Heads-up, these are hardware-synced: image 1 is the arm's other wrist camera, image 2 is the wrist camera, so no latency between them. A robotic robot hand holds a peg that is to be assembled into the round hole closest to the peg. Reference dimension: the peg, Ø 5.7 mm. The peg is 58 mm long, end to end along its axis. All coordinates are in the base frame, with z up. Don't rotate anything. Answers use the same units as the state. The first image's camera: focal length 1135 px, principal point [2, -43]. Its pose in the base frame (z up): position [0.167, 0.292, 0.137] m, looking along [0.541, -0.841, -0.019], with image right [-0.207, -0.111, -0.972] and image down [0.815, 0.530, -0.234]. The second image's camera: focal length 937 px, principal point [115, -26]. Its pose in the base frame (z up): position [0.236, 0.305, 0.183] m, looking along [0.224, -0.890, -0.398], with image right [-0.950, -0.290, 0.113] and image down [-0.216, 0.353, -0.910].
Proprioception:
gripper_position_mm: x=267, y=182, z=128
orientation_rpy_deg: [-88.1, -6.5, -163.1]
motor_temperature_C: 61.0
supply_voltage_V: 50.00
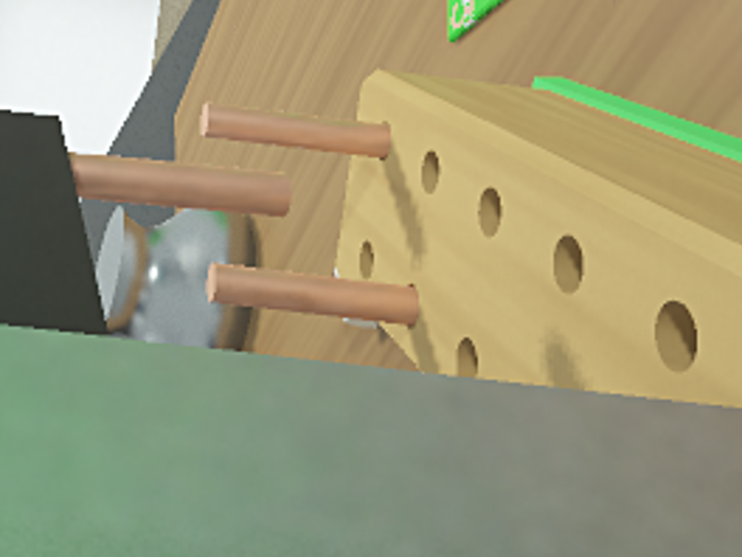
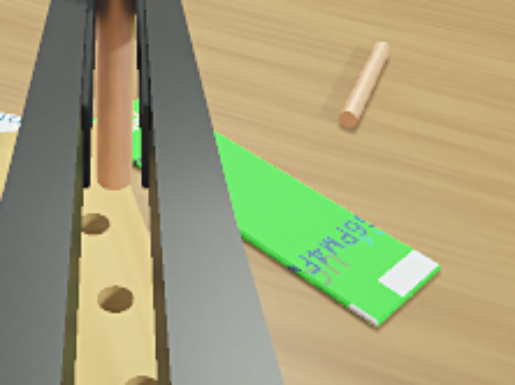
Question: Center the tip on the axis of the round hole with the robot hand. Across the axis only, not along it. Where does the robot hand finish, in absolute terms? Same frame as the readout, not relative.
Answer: x=267, y=180, z=128
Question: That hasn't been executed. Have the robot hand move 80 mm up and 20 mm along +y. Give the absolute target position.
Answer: x=267, y=202, z=208
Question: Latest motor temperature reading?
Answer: 61.0 C
